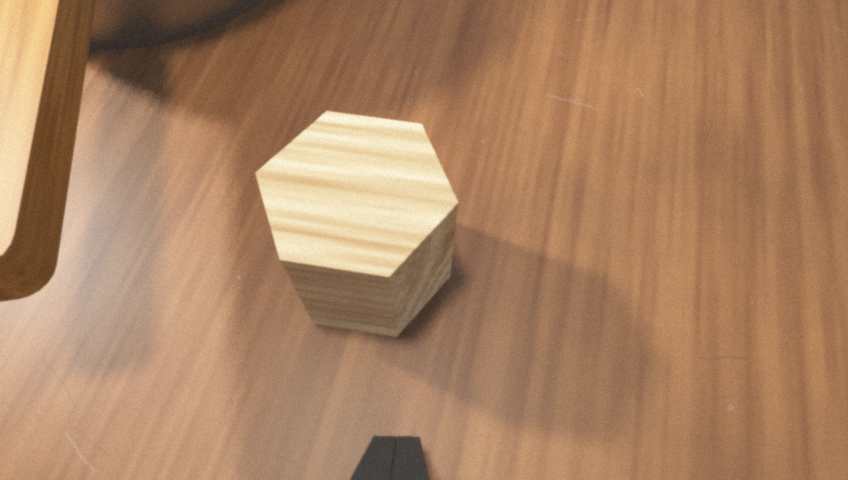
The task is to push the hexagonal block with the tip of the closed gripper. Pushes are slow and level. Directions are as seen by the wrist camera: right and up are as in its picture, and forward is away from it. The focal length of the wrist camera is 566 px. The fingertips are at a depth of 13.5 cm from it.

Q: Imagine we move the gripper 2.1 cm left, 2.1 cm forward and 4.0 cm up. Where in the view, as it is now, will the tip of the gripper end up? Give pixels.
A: [324, 295]

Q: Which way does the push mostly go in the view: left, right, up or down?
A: up

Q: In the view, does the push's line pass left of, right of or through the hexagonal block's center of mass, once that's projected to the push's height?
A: Left of it

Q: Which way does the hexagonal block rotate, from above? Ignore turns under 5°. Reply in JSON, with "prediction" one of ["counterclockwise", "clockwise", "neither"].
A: {"prediction": "clockwise"}

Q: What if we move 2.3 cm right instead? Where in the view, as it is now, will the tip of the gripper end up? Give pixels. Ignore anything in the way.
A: [494, 470]
